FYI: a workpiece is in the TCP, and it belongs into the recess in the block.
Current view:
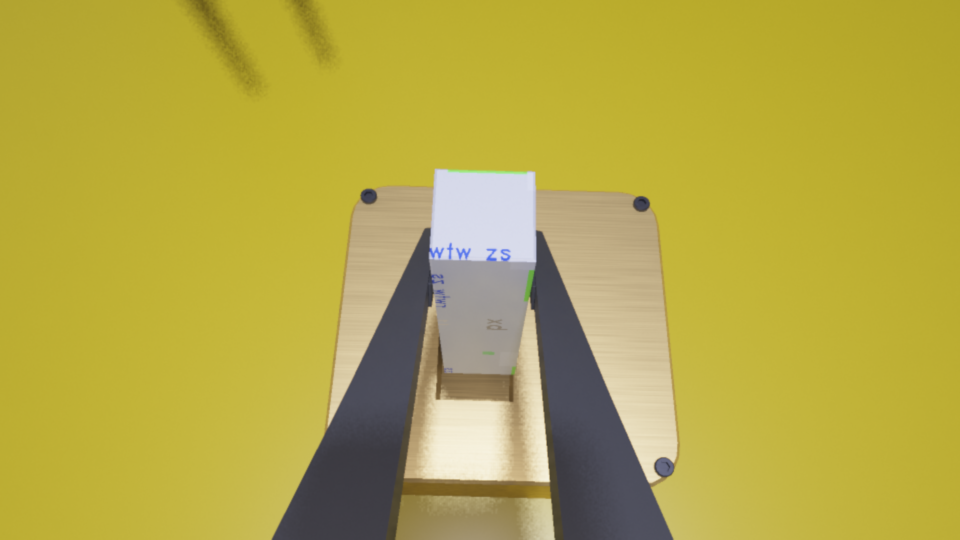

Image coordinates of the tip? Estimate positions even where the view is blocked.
(480, 341)
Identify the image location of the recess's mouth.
(475, 363)
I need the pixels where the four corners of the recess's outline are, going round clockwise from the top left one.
(439, 326), (513, 328), (513, 401), (435, 399)
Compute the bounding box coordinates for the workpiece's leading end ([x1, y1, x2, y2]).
[446, 310, 513, 373]
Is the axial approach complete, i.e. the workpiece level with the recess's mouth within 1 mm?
No
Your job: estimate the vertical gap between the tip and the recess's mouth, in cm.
1.96 cm
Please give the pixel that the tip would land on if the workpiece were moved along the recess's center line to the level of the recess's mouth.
(479, 363)
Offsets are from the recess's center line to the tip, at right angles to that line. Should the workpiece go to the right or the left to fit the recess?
It should go to the left.
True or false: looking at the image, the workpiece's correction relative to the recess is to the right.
False
